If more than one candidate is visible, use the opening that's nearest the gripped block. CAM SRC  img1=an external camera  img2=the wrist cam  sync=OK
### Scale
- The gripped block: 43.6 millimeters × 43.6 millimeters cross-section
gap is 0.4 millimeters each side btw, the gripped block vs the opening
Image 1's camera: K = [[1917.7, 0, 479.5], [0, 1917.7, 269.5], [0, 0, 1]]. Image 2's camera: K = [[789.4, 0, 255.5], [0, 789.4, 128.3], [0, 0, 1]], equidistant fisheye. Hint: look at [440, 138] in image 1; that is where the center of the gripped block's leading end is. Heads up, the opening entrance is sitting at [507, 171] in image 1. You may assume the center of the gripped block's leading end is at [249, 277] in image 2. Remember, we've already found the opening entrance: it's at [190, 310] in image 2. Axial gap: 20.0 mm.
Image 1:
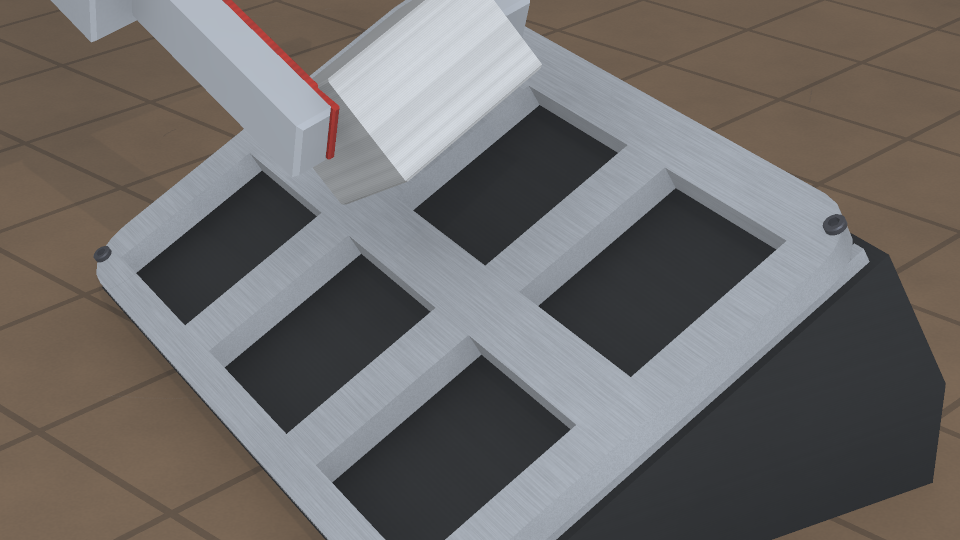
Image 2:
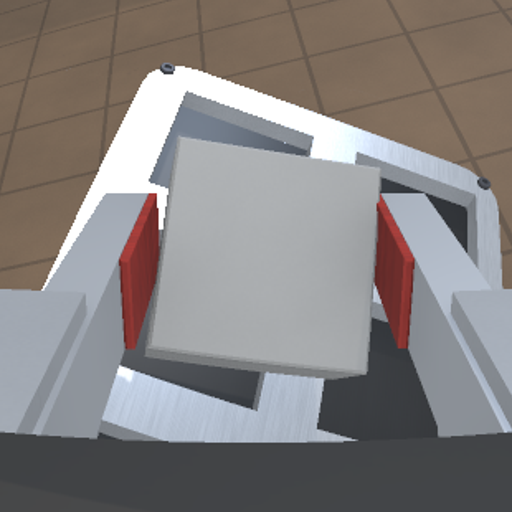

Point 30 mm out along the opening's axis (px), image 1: [453, 81]
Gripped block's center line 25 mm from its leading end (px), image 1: [374, 52]
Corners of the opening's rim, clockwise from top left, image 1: [394, 196], [528, 85], [627, 145], [485, 265]
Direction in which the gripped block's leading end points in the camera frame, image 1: [0.60, 0.78, 0.18]
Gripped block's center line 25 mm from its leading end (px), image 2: [268, 257]
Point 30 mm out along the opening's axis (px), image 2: [220, 237]
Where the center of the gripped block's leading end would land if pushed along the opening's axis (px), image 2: [227, 322]
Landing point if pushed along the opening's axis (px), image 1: [477, 197]
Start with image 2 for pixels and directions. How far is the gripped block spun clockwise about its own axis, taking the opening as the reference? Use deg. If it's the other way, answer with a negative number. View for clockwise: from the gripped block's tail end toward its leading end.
-10.9
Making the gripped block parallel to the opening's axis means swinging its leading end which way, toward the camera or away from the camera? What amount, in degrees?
Toward, 27.7°
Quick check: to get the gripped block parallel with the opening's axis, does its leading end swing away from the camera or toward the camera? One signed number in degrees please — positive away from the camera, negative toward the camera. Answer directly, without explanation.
-27.7
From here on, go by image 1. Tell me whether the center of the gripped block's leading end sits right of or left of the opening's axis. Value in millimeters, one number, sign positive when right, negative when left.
-10
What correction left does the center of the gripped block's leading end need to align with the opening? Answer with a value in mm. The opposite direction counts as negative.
-10
